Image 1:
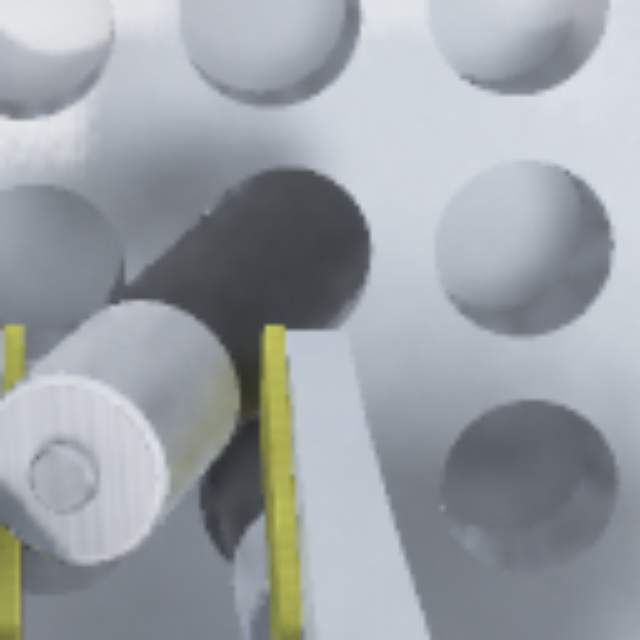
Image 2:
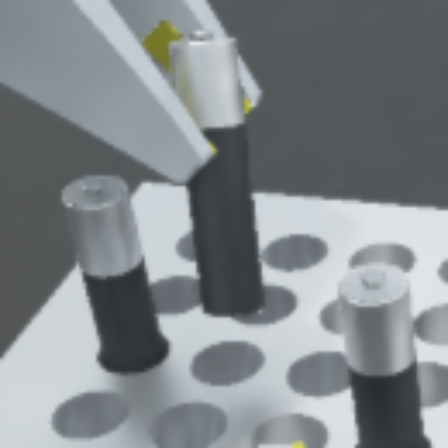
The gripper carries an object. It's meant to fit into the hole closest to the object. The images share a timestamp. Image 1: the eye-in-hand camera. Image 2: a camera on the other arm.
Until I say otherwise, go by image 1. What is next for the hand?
Swing the object's tail end 20 degrees to the right and 7 degrees toward the top of the picture, pivoting on its tip. Shift the object 3.3 mm toward the bottom of the picture. Then push it straight in.
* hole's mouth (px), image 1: (279, 261)
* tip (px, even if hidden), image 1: (296, 241)
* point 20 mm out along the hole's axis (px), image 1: (304, 313)
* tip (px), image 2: (234, 310)
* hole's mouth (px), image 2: (227, 362)
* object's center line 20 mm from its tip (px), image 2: (220, 190)
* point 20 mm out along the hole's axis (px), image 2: (208, 265)
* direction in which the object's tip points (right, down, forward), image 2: [0.06, 0.96, 0.29]
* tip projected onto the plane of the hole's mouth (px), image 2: (244, 365)
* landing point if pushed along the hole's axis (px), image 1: (282, 215)

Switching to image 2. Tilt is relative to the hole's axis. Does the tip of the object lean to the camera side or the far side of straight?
It leans to the camera side, by 21°.

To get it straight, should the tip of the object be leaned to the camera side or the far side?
Lean it 21° to the far side.
